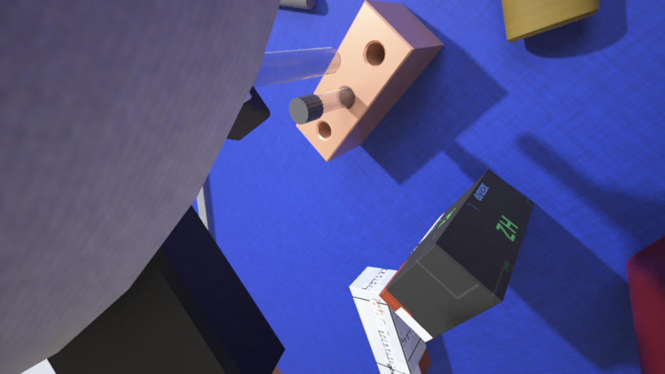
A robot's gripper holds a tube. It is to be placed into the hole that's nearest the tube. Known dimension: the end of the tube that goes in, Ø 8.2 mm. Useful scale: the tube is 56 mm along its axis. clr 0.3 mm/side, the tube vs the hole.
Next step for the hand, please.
It's lined up and straight, so guide it straight in.
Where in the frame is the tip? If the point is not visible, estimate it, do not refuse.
[332, 60]
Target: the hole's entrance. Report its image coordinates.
[374, 54]
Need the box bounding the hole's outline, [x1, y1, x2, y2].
[364, 42, 383, 66]
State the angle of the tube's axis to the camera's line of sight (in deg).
37.9 degrees
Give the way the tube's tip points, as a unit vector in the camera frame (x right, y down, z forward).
[0.61, -0.38, 0.69]
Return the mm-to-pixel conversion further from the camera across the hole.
2.2
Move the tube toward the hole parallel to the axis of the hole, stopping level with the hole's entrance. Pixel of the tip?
[374, 54]
